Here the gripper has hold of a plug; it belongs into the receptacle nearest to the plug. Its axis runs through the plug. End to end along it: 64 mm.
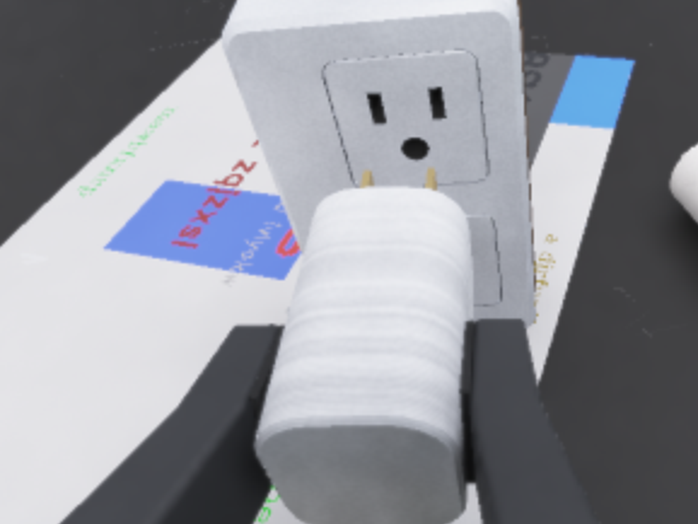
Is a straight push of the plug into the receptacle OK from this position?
Not yet. Swing the plug's tail end 2.1° right, pivoting on its tip. Twist it 2.2° counterclockwise, as seen from its tail end. Shift the plug 8 mm towards the camera. Then guide it straight in.
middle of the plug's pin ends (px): (404, 199)
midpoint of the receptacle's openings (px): (411, 126)
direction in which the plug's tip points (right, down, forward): [0.00, -0.73, 0.69]
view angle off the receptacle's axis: 35.1°
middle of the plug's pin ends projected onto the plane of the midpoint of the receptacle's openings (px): (408, 155)
